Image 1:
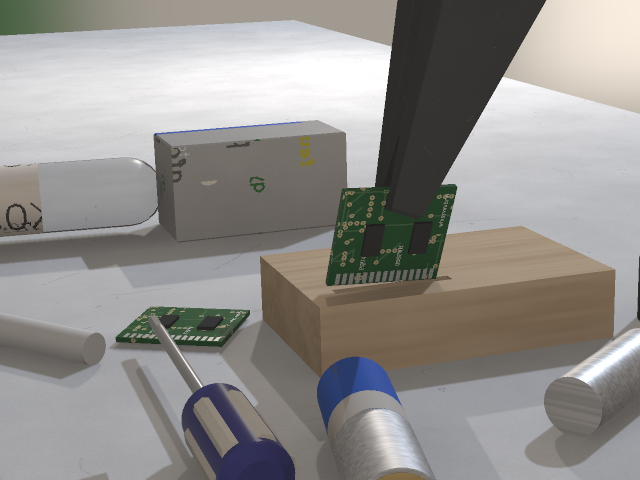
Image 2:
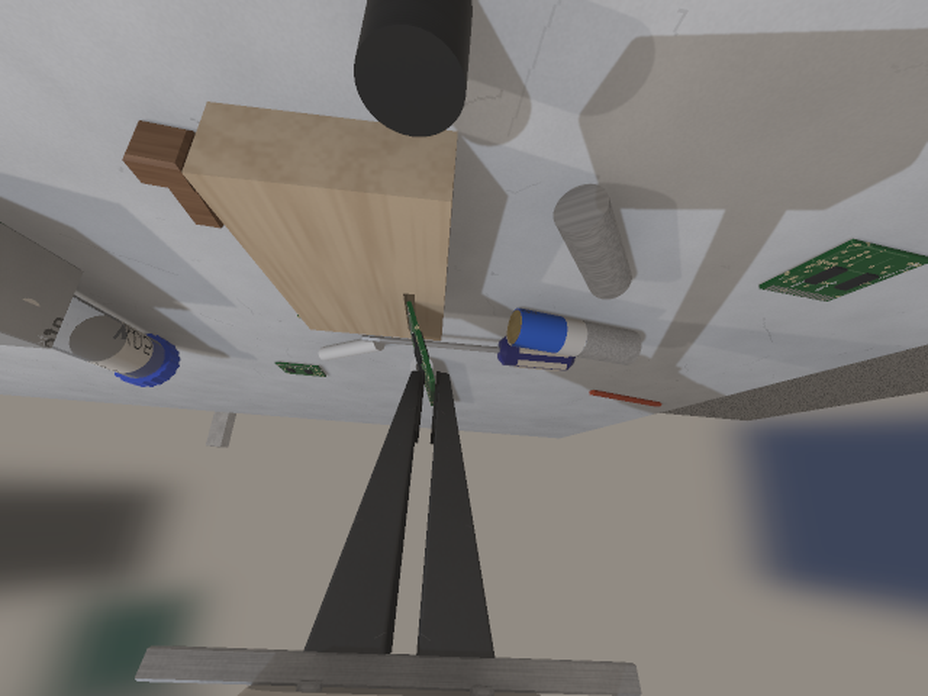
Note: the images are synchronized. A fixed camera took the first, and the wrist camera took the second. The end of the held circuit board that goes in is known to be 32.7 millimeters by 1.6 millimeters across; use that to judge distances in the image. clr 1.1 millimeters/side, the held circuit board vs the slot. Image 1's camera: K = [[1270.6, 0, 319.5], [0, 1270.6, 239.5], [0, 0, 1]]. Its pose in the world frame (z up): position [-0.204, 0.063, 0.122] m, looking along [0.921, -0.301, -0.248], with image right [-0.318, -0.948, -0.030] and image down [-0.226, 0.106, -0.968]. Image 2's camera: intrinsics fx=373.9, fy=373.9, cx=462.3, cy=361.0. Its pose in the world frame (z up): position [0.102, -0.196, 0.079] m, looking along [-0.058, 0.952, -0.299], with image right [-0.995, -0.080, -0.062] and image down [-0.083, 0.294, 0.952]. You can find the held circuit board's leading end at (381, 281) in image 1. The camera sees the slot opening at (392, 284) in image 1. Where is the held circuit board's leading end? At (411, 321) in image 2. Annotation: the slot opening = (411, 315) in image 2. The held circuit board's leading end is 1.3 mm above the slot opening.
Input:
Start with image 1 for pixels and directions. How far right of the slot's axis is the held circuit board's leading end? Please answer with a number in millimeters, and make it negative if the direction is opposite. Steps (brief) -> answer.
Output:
Leading end at (381, 281), slot at (392, 284)
Gap along the axis ≈ 1.3 mm
Pushed straight in, it lands at (381, 285)
Its miss has a component of 11.4 px left
Scale that way ≈ 3.57 px/mm
Offset = 11.4 / 3.57 = 3.2 mm
Final answer: -3.2
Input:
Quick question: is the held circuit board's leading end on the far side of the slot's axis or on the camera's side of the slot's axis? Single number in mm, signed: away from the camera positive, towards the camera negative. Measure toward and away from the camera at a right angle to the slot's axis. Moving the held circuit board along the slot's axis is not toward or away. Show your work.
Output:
Image 1: leading end at (381, 281), slot at (392, 284)
Image 2: leading end at (411, 321), slot at (411, 315)
Let g be the gap along the axis, d the offset away from image 1's camera, and s the offset to the right in image 1
s ≈ -3.2 mm
In image 1 it looks 1.0 mm out along the axis: 0.96 g + 0.28 d = 1.0
In image 2 it looks 0.2 mm across the axis (right is positive): -0.96 d + 0.27 s = 0.2
Solving: g = 1.4 mm, d = -1.1 mm
Final answer: -1.1
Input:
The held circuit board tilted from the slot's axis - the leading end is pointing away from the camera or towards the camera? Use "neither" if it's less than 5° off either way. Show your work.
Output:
If it were straight, the held circuit board would be seen about 74° from end-on
It's seen about 56° from end-on
Its tail end leans 74 - 56 = 18° towards the camera, so its leading end points away from the camera
Final answer: Away
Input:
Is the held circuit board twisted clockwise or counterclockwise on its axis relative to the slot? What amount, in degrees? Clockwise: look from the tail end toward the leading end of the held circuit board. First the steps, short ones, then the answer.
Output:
Across its leading end, its midline runs from (326, 284) to (434, 277)
Matched to the slot, that would run from (326, 284) to (434, 277)
So it's rolled about 0°
Final answer: 0°
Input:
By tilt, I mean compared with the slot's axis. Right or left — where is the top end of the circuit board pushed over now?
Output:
It is pushed over to the right.
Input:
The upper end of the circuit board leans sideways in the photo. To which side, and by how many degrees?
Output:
Right, 11°
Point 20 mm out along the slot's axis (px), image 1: (391, 215)
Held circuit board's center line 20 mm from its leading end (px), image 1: (393, 221)
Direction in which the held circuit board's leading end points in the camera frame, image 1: [-0.14, 0.83, 0.54]
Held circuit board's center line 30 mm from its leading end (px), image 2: (432, 392)
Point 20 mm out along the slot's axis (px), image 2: (405, 364)
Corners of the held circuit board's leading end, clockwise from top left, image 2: (406, 301), (410, 300), (414, 338), (411, 339)
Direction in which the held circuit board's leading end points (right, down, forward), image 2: [-0.30, -0.90, 0.31]
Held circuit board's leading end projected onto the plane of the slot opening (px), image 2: (411, 318)
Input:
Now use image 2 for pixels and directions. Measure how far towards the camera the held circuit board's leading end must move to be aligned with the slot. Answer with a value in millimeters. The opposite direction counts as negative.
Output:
3.4
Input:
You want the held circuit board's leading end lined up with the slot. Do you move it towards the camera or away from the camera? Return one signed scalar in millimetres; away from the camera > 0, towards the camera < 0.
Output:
-3.4
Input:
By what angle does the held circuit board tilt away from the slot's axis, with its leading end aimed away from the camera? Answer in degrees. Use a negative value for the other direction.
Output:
6
